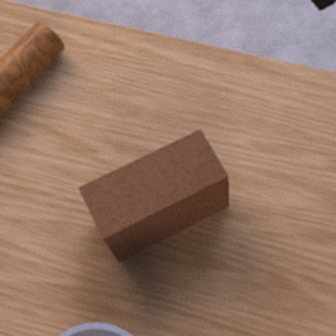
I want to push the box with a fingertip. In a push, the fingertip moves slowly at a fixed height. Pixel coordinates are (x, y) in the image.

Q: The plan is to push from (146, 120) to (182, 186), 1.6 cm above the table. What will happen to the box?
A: It slides, and turns clockwise by about 20° (seen from above).
